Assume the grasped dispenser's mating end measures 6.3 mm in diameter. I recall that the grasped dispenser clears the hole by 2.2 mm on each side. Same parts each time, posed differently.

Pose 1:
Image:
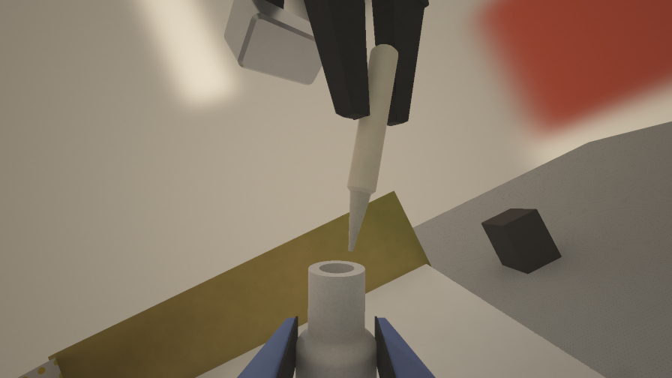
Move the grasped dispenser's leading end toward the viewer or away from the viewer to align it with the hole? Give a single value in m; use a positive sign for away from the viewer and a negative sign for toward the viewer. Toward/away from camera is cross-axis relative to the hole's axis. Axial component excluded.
0.0041
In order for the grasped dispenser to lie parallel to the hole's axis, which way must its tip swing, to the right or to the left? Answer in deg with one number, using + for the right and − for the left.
10
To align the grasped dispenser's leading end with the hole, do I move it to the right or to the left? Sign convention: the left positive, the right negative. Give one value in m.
0.0041
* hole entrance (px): (336, 267)
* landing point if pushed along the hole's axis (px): (350, 272)
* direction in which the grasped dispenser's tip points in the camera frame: [-0.18, 0.98, -0.10]
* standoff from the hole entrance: 0.0060 m

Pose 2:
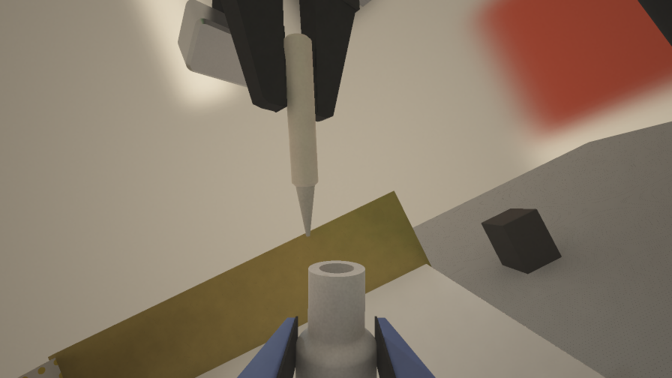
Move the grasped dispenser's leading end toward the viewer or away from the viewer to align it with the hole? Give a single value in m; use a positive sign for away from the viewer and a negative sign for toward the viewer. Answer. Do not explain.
-0.0091
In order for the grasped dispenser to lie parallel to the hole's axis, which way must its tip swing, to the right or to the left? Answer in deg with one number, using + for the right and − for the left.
-3
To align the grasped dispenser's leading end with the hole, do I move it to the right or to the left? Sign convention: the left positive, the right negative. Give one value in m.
-0.0092
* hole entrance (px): (336, 267)
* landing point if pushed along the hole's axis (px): (307, 260)
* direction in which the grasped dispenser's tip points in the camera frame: [0.04, 0.99, 0.15]
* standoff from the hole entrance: 0.0082 m

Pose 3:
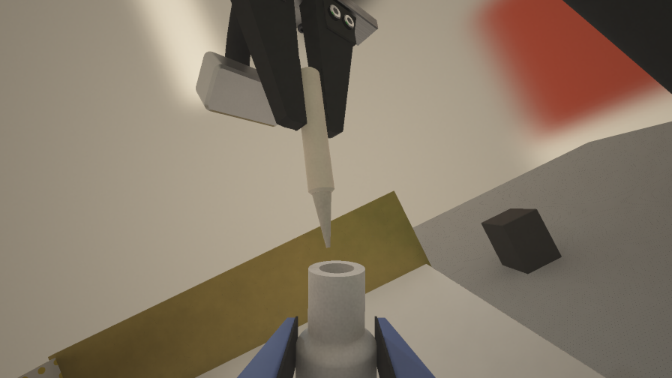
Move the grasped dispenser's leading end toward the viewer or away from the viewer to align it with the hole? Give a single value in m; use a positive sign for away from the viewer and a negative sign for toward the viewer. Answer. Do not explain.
-0.0013
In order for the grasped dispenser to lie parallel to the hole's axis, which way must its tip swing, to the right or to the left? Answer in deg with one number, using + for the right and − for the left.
-8
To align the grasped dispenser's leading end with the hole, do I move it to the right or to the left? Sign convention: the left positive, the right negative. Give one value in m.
-0.0026
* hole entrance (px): (336, 267)
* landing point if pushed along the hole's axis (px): (328, 266)
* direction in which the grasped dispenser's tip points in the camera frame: [0.13, 0.97, -0.22]
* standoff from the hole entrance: 0.0059 m

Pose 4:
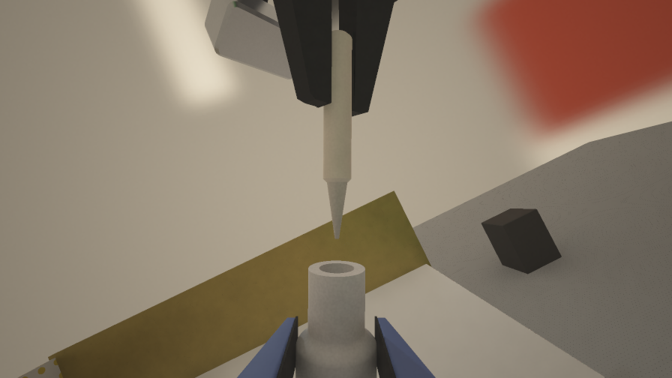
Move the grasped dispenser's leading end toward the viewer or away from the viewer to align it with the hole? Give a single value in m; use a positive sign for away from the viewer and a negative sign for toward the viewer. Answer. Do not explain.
0.0000
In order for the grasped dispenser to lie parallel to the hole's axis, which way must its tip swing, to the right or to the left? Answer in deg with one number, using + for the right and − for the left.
0
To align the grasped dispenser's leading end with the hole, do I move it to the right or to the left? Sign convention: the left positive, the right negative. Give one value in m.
0.0000
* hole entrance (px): (336, 267)
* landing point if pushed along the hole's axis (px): (336, 267)
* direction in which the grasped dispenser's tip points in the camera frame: [-0.01, 1.00, -0.02]
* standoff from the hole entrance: 0.0088 m

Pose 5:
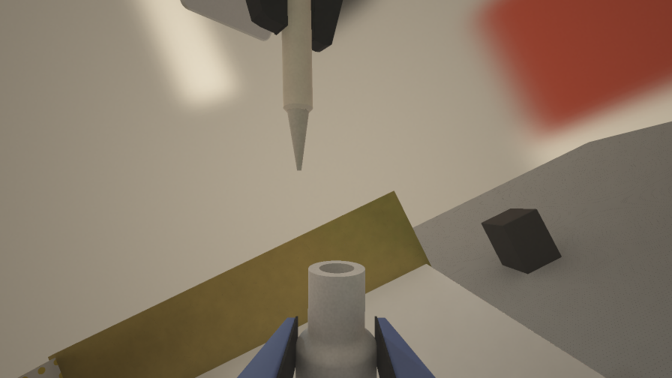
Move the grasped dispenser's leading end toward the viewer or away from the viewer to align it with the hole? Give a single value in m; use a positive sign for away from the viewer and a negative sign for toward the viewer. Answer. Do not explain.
0.0031
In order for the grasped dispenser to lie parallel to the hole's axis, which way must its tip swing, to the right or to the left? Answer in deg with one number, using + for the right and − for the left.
-1
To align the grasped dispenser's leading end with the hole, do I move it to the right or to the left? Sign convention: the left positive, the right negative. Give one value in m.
-0.0113
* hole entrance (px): (336, 267)
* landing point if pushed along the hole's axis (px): (298, 271)
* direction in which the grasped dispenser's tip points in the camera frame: [0.02, 1.00, -0.02]
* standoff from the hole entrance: 0.0291 m

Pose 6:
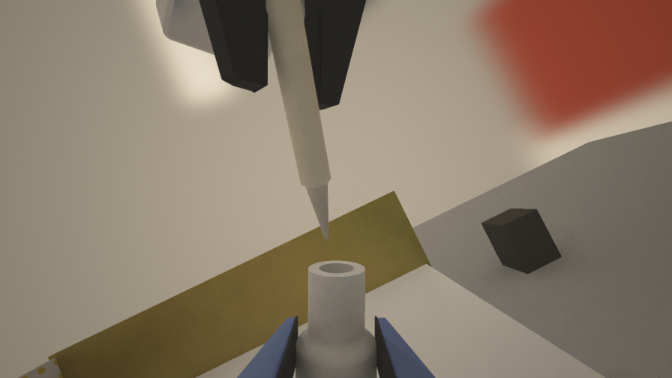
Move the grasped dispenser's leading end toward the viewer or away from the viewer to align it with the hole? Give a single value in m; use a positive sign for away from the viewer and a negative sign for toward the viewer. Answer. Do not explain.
0.0013
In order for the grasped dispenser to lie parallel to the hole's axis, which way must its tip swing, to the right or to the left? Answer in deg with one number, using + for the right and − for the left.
-10
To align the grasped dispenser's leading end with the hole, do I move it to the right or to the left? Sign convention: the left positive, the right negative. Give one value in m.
-0.0030
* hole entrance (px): (336, 267)
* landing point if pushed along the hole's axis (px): (326, 269)
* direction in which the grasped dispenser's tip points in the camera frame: [0.16, 0.94, 0.30]
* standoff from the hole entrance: 0.0091 m

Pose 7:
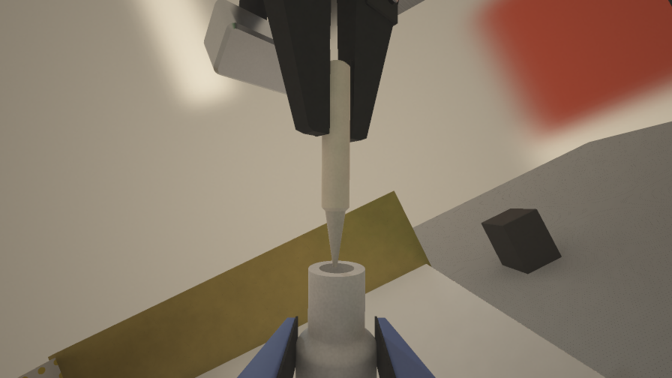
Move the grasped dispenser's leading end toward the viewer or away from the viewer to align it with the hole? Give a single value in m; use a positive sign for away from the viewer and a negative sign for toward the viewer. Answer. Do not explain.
-0.0008
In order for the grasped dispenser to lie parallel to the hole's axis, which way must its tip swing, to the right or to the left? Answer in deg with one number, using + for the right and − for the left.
0
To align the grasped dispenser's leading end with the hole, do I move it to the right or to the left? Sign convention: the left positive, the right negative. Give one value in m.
-0.0005
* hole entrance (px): (336, 267)
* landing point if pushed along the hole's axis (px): (335, 267)
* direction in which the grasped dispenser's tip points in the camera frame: [-0.01, 1.00, -0.01]
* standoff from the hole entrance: 0.0002 m

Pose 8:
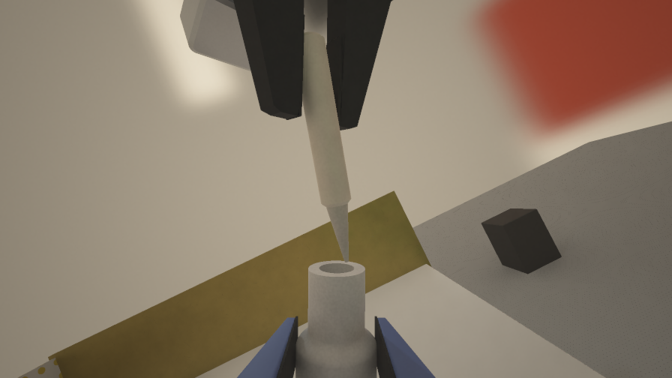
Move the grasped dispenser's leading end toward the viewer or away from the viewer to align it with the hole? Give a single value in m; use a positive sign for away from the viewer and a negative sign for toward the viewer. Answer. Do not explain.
0.0032
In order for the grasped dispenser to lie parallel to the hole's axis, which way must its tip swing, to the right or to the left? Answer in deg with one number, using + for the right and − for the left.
-10
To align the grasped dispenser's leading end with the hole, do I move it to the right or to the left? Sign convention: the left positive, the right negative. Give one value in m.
0.0030
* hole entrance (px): (336, 267)
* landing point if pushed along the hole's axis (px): (346, 271)
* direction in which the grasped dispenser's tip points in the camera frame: [0.17, 0.98, 0.13]
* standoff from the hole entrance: 0.0028 m
